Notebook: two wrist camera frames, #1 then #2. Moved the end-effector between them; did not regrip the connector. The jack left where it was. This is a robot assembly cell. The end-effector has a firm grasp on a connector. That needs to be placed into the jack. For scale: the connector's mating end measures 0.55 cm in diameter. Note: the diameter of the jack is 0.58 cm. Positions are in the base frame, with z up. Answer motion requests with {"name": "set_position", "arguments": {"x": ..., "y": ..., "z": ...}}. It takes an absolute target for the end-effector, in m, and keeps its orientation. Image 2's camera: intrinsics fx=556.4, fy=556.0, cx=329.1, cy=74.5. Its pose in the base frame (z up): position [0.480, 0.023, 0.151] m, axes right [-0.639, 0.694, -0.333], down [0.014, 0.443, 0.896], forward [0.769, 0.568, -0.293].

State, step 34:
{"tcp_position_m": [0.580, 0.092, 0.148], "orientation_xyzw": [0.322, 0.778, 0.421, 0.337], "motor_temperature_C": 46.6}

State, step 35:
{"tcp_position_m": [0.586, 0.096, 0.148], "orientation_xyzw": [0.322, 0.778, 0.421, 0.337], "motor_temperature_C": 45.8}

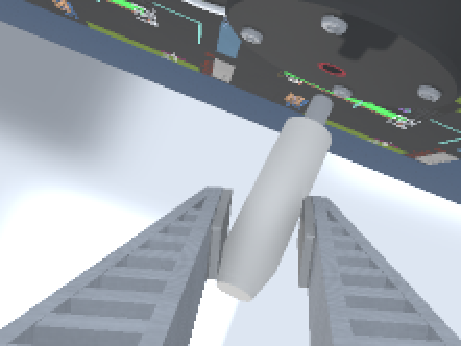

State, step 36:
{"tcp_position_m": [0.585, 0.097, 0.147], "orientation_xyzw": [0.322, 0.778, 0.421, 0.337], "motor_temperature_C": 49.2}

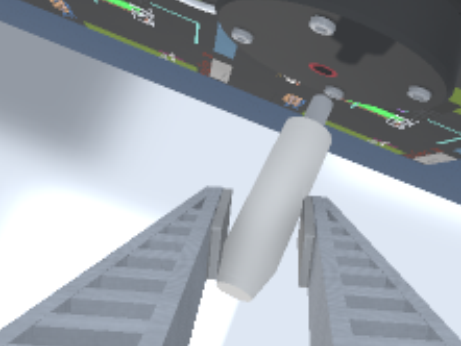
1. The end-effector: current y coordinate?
0.097 m
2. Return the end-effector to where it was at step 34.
{"name": "set_position", "arguments": {"x": 0.580, "y": 0.092, "z": 0.148}}
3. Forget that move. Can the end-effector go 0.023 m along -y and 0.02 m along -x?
{"name": "set_position", "arguments": {"x": 0.565, "y": 0.074, "z": 0.147}}
